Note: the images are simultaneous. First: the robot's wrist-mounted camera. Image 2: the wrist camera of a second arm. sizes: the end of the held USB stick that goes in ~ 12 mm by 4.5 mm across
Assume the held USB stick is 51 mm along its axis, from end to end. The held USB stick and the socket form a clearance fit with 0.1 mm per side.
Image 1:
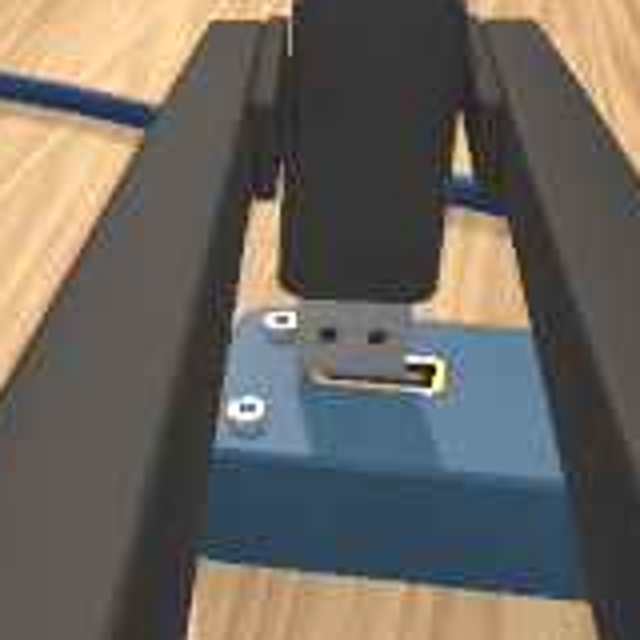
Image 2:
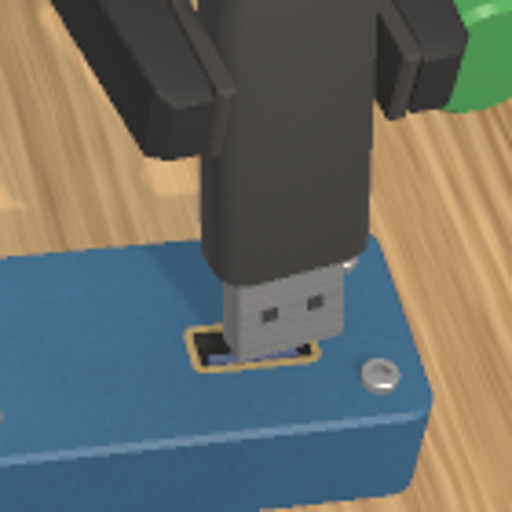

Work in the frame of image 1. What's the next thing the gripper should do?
Swing the held USB stick's top 3 deg to the left and 10 deg away from the viewer, pivoting on its tip. Roll it 9 deg clockwise, as seen from its top. Shift the held USB stick 3.3 mm to the right. Then slide it straight in.
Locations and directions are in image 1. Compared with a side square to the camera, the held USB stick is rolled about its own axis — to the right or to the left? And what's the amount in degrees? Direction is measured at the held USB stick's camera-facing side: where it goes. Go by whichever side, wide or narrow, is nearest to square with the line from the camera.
3 deg right
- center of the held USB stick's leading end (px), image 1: [349, 362]
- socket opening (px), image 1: [379, 371]
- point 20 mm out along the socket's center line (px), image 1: [382, 206]
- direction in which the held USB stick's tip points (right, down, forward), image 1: [-0.08, 0.89, 0.45]
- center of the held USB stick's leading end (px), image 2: [283, 336]
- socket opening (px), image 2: [252, 344]
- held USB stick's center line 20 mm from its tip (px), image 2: [285, 188]
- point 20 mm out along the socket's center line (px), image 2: [276, 215]
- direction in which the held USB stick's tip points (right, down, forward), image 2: [0.00, 0.74, 0.67]
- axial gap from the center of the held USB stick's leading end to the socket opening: 0.8 mm
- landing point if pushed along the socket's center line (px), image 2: [282, 341]
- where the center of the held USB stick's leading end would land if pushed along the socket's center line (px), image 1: [349, 368]
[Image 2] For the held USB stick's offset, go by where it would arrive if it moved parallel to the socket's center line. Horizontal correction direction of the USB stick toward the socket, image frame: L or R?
L
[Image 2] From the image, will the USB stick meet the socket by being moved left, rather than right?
Yes
